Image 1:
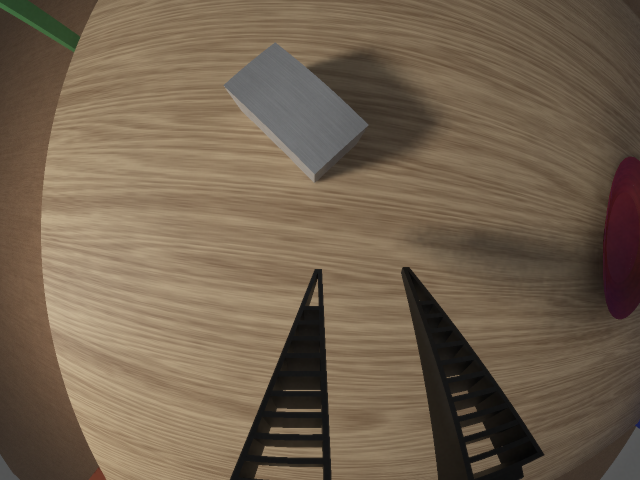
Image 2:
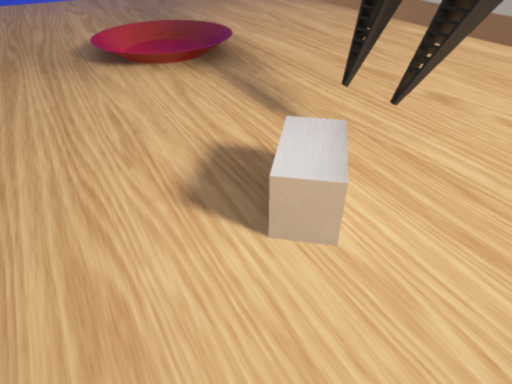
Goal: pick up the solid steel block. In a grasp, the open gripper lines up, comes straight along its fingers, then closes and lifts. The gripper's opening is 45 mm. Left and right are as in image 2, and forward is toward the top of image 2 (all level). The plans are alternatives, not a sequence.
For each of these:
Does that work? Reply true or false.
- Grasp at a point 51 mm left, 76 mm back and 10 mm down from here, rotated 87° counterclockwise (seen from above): false
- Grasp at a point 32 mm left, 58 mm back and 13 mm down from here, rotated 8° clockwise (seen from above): false
